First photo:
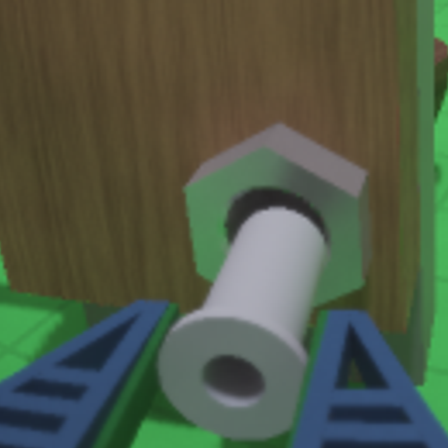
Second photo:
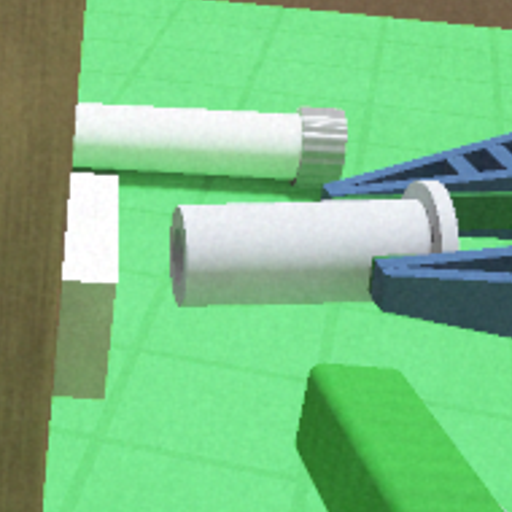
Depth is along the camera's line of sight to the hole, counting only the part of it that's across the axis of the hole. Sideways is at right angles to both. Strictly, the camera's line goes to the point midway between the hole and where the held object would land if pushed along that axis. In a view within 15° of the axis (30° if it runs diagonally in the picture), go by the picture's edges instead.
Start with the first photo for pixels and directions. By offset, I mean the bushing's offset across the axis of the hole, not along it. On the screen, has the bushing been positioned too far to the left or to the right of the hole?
It has been positioned too far to the right.

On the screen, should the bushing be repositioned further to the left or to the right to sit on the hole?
It should be repositioned further to the left.

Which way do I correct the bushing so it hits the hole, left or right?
left

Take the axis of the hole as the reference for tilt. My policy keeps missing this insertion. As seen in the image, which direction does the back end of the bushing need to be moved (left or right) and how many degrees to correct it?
Left, 2 degrees

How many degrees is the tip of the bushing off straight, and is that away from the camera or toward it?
5°, away from the camera

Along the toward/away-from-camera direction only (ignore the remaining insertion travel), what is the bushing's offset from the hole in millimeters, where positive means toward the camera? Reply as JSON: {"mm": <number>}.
{"mm": 5}

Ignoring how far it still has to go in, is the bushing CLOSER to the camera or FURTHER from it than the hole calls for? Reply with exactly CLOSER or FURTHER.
CLOSER
